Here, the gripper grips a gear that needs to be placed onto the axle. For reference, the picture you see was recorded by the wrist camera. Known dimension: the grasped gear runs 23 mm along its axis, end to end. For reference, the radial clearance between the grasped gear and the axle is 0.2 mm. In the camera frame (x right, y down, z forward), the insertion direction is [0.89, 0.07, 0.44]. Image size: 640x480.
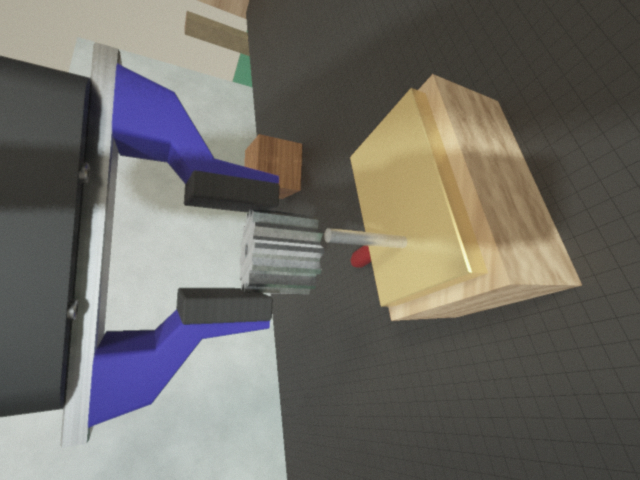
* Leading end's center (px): (308, 254)
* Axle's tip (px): (327, 235)
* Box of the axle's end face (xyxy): [324, 228, 331, 242]
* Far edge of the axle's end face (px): (324, 235)
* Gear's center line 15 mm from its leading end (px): (268, 251)
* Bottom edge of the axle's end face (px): (327, 242)
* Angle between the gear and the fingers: 6 degrees
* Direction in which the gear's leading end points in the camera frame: [0.93, 0.09, 0.35]
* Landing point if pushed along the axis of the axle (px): (327, 255)
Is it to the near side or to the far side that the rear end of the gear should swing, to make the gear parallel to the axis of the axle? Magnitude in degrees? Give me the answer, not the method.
6 degrees to the near side
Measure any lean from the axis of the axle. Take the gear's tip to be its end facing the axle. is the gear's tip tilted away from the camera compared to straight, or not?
no
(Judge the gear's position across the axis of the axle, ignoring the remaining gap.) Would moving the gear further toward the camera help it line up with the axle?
No
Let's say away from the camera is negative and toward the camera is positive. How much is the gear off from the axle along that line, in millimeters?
+1.2 mm
